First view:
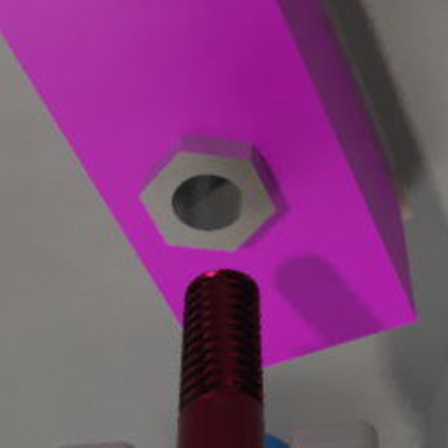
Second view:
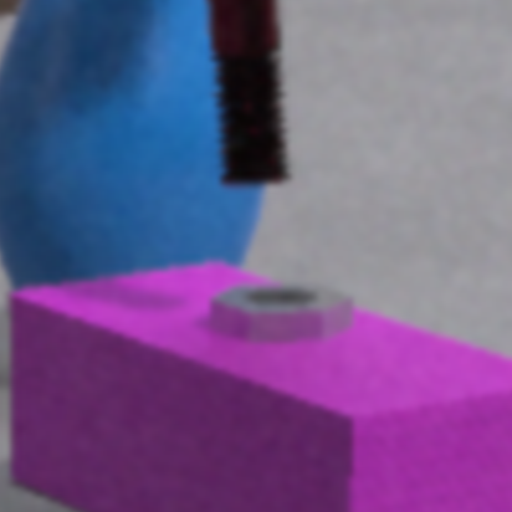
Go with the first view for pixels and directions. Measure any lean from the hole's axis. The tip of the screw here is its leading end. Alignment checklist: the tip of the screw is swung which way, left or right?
left
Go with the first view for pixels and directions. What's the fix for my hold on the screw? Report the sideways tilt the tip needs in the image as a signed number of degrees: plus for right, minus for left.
4°
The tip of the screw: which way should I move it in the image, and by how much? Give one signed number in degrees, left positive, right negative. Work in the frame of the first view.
-4°
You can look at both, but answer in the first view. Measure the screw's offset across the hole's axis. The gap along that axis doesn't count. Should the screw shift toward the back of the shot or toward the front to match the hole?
Toward the front
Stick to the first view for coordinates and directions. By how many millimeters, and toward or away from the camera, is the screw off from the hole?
2 mm away from the camera.
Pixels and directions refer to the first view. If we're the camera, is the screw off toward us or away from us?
away from us
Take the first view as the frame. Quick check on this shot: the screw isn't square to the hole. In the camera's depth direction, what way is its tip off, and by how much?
Toward the camera, 4°
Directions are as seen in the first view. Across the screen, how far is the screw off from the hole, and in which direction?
3 mm to the right
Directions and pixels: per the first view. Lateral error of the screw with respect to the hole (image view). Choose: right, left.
Right
